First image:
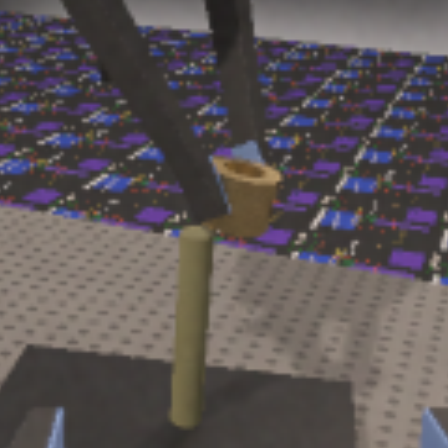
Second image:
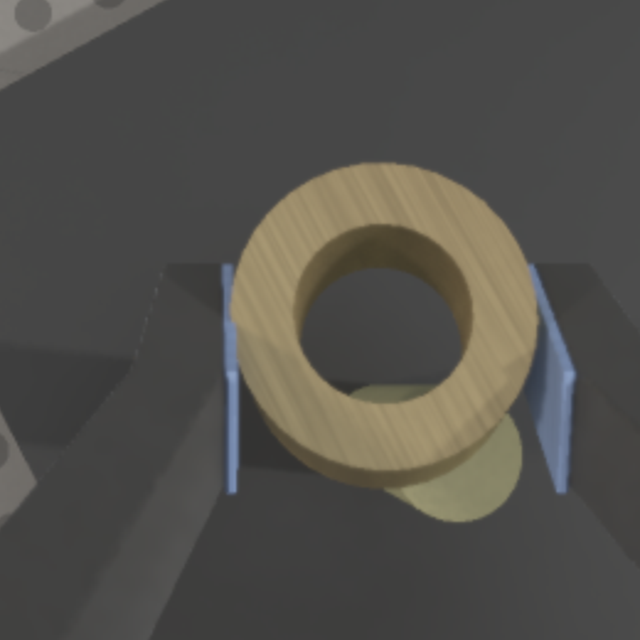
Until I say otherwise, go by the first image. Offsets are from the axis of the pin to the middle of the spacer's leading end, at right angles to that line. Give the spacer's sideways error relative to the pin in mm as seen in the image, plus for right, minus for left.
+10.2 mm
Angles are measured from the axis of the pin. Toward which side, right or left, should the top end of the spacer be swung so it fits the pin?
left
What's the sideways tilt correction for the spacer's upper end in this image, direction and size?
Left, 8.5°
